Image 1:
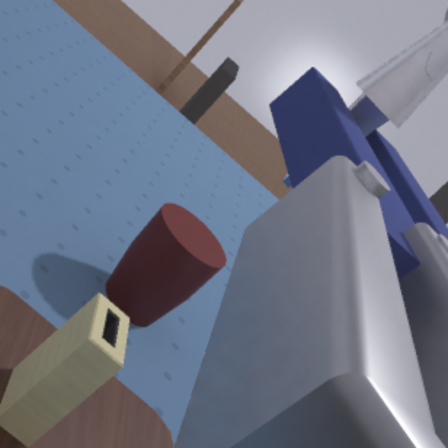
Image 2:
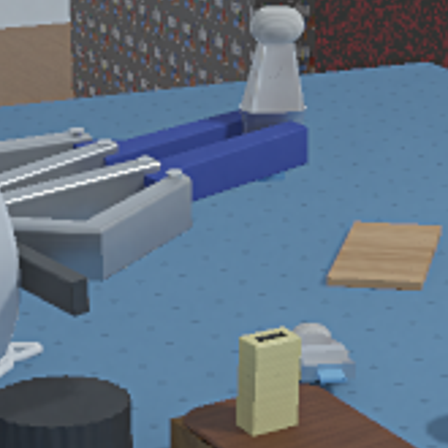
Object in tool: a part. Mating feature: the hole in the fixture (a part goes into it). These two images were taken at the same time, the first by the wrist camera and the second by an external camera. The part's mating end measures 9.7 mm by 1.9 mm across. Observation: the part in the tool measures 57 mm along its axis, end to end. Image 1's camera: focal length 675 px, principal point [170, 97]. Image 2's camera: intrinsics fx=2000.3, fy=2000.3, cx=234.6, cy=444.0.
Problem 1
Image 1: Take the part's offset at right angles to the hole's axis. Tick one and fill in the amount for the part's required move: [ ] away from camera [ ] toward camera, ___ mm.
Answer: Away from camera, 3.3 mm
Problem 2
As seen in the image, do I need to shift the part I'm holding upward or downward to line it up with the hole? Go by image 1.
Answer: upward
